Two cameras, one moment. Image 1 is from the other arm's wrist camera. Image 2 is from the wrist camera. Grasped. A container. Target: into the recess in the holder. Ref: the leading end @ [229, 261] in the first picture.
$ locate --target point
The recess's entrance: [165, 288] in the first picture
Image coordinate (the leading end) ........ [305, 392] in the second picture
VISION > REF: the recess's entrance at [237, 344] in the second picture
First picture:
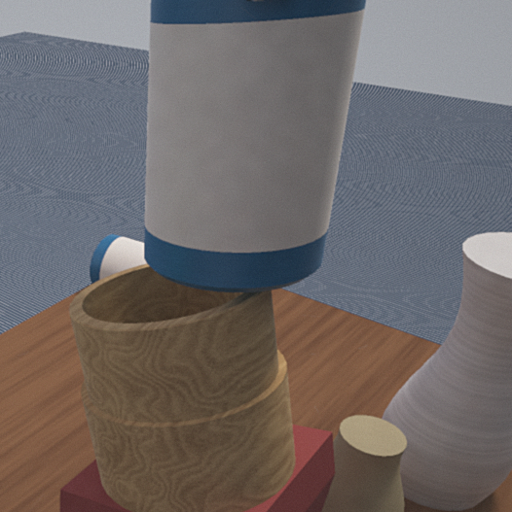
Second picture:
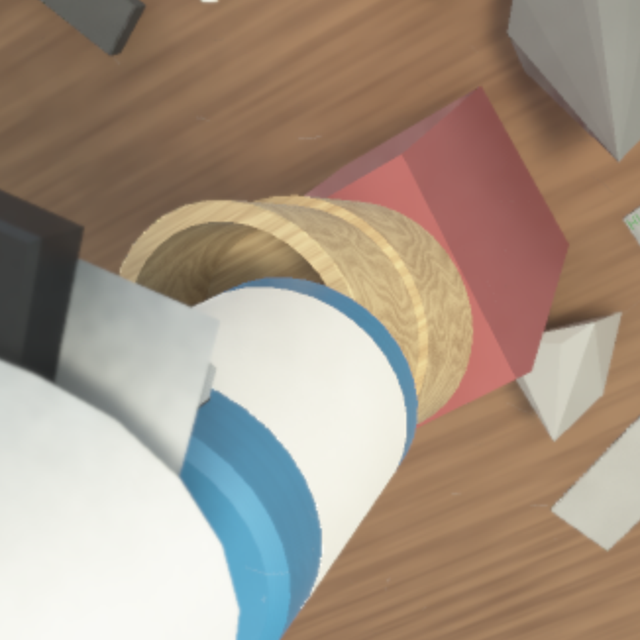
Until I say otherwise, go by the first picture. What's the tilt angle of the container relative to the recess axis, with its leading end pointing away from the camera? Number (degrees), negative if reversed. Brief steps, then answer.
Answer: If it were straight, the container would be seen about 72° from end-on
It's seen about 69° from end-on
Its tail end leans 72 - 69 = 3° toward the camera, so its leading end points away from the camera
So: +3
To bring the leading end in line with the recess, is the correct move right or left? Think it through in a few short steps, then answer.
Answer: Leading end at [229, 261], recess at [165, 288]
Gap along the axis ≈ 4.2 mm
Pushed straight in, it lands at [231, 276]
Its miss has a component of 67.4 px right
Scale that way ≈ 3.86 px/mm
Offset = 67.4 / 3.86 = 17.5 mm
So: Left
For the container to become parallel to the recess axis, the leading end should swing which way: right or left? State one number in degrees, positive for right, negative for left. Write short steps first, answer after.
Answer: Leading end at [229, 261]
50 mm back along its center line: [249, 53]
If it were straight, that would be at [204, 59]
The difference has a component of 44.2 px right
At about 4.65 px/mm, that's 44.2 / 4.65 = 9.5 mm
Its tail end leans asin(9.5 / 50) = 11° that way, so its leading end points left
So: +11
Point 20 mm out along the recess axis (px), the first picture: [153, 217]
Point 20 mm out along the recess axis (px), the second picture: [174, 356]
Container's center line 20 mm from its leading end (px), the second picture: [265, 427]
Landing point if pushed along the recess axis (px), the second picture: [315, 389]
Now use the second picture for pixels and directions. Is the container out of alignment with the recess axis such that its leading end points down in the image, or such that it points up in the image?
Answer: Up
